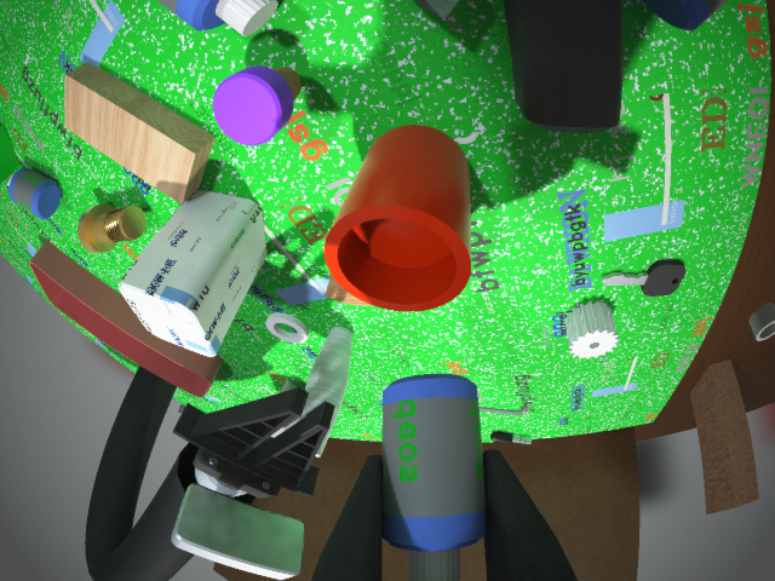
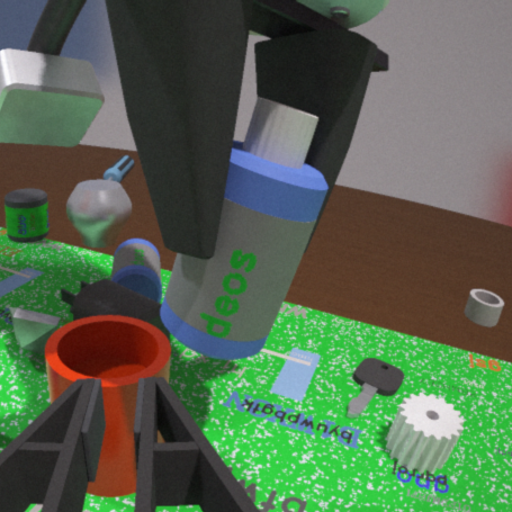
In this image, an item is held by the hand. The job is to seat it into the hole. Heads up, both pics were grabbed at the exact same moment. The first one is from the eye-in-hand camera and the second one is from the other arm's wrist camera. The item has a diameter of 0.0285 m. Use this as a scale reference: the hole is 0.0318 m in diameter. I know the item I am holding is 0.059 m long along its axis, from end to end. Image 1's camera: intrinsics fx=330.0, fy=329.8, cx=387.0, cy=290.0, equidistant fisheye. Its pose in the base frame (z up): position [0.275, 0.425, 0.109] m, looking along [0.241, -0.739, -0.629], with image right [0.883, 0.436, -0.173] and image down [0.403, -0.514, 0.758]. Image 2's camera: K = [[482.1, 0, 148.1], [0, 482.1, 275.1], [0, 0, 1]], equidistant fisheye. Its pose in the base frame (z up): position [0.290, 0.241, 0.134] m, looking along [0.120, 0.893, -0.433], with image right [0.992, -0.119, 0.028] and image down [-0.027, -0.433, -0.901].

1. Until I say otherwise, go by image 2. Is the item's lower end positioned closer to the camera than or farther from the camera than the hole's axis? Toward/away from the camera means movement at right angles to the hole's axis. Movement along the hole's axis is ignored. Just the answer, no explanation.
Closer

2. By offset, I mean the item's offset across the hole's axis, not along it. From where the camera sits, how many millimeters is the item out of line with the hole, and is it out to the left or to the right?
29 mm, to the right

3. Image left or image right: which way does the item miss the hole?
Image right

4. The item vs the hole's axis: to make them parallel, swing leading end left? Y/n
No

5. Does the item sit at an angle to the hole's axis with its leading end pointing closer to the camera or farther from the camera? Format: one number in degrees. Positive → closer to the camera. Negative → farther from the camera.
-0.5

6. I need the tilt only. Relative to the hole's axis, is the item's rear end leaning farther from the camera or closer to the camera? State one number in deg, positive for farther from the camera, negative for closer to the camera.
-0.5
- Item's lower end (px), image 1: (429, 385)
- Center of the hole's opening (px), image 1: (395, 266)
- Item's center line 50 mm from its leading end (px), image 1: (434, 550)
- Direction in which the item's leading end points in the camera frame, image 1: [0.00, -0.85, 0.53]
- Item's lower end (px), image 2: (211, 330)
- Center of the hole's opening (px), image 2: (107, 347)
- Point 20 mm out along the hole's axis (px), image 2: (106, 290)
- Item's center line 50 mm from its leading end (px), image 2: (275, 146)
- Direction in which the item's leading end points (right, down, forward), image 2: [-0.24, 0.87, 0.44]
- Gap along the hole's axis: 18 mm
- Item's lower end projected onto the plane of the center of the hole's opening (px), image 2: (204, 385)
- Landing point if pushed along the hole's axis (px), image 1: (435, 336)

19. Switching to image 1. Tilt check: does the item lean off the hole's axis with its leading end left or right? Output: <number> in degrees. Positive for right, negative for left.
-10.0
